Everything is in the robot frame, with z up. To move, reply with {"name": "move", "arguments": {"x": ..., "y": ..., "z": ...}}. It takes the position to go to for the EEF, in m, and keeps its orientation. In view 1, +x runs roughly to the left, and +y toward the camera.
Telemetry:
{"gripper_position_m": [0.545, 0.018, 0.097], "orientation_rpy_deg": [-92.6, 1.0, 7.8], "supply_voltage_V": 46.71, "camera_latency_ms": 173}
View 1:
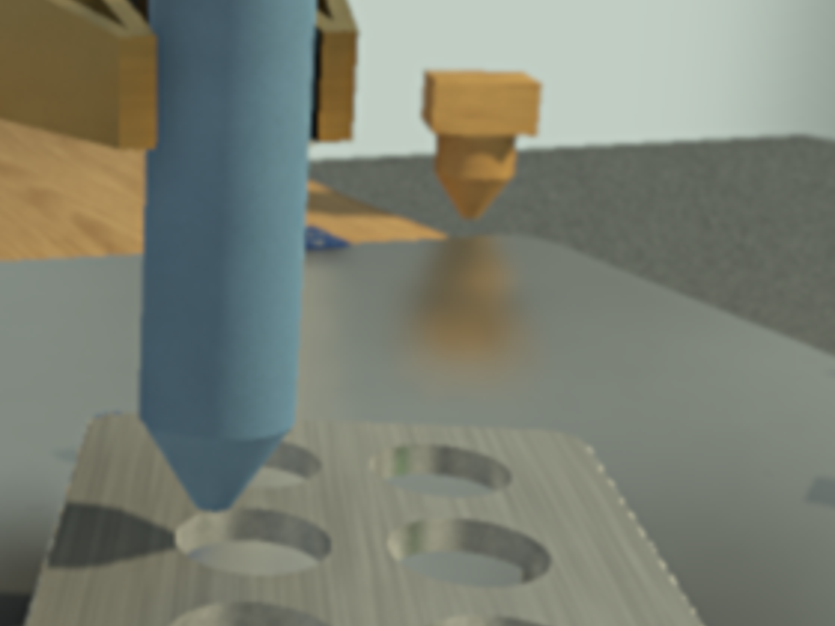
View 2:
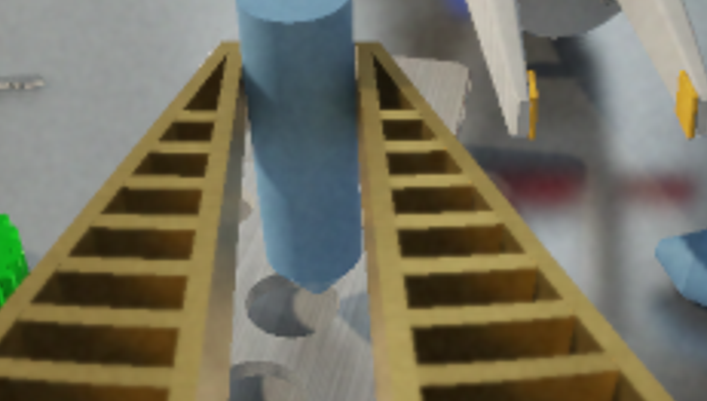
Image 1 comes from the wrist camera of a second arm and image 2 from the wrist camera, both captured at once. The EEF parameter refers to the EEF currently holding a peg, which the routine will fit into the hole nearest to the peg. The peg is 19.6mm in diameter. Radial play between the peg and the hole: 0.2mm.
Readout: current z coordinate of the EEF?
0.097 m
